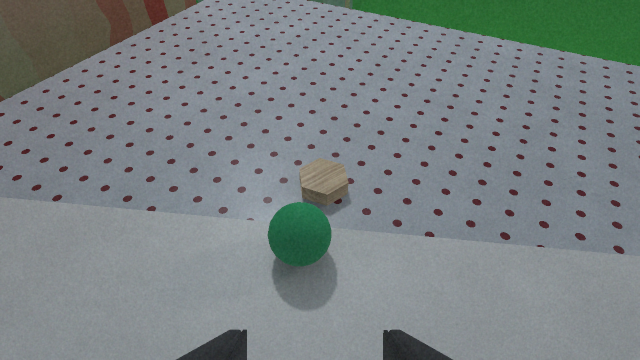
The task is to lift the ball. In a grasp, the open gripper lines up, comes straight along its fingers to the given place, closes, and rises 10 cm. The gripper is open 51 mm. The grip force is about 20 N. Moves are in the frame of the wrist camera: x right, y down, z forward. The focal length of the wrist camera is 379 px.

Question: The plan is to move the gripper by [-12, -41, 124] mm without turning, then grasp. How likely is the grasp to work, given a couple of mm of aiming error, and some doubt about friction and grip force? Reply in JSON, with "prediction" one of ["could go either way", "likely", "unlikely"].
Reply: {"prediction": "could go either way"}

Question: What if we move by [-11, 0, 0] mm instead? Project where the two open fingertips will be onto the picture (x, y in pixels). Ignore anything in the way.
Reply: [218, 345] and [354, 345]
